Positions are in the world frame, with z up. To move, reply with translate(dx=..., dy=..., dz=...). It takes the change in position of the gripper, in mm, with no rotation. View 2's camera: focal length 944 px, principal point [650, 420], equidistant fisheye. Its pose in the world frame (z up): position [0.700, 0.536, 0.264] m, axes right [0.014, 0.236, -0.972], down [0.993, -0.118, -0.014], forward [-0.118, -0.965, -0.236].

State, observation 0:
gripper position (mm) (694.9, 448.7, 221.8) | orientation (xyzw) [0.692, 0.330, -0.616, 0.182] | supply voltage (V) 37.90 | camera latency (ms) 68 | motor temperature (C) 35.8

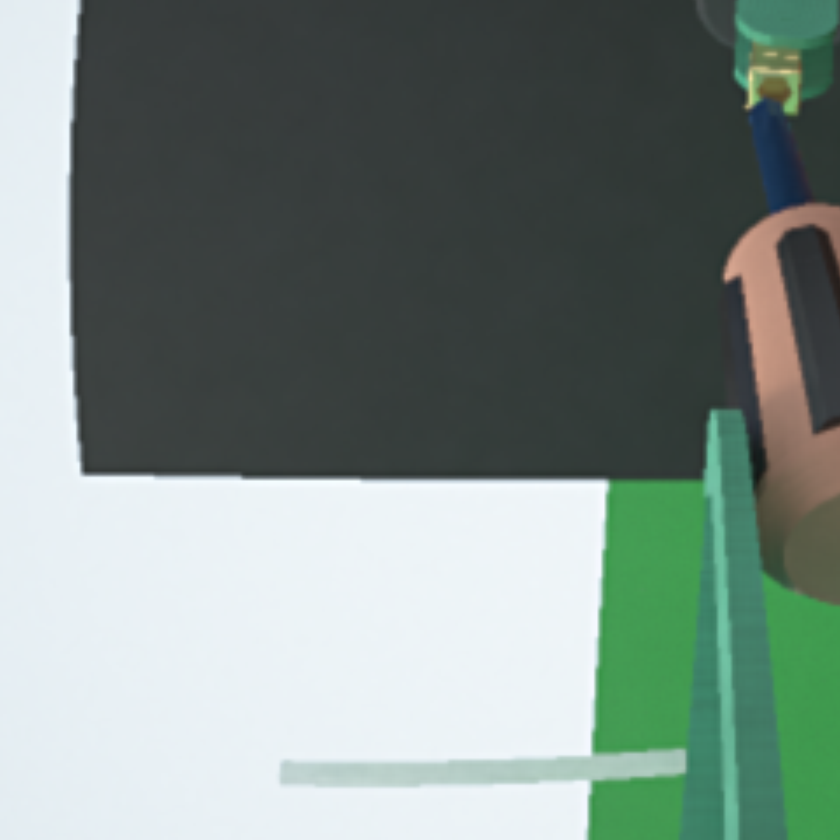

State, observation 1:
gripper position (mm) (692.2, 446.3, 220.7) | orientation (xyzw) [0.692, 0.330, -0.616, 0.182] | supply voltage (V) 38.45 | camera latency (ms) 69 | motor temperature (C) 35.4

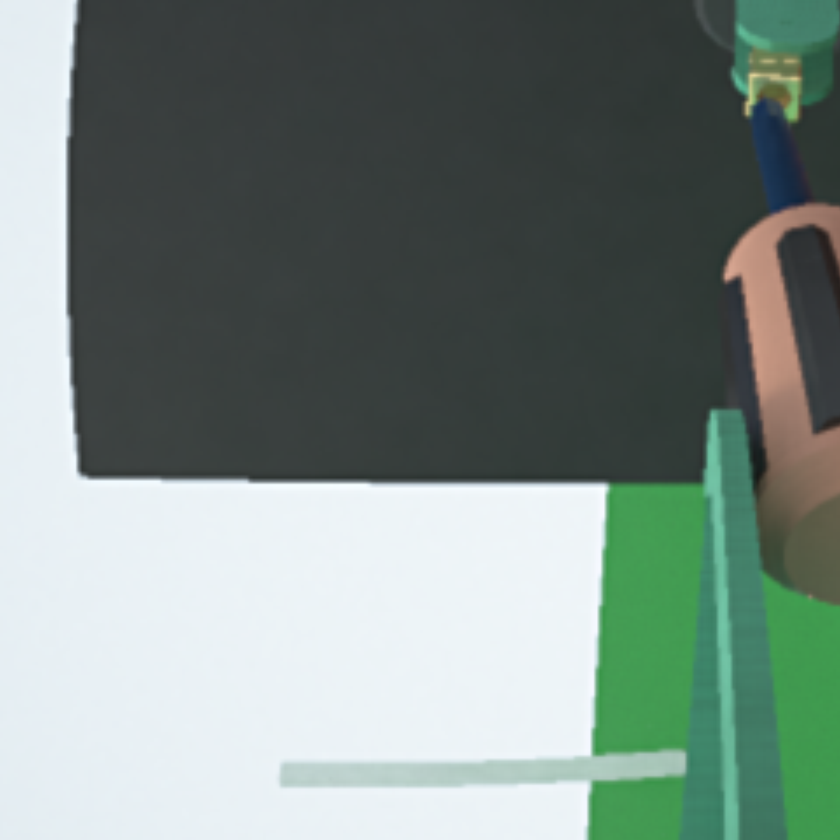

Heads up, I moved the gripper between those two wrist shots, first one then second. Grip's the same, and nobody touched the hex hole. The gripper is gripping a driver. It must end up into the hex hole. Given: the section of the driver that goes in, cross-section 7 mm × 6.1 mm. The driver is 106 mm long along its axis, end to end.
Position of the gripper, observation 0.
(694.9, 448.7, 221.8)
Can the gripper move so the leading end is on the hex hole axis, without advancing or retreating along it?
translate(dx=0.1, dy=0.5, dz=-1.3)
